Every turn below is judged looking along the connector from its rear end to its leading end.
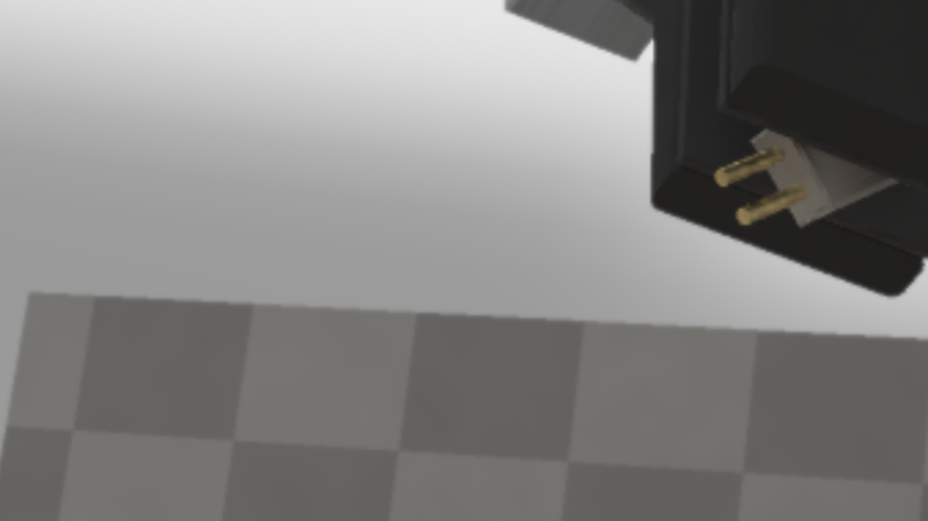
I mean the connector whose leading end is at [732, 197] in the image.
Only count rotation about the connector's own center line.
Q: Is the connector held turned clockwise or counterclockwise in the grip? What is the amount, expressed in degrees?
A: 12° counterclockwise
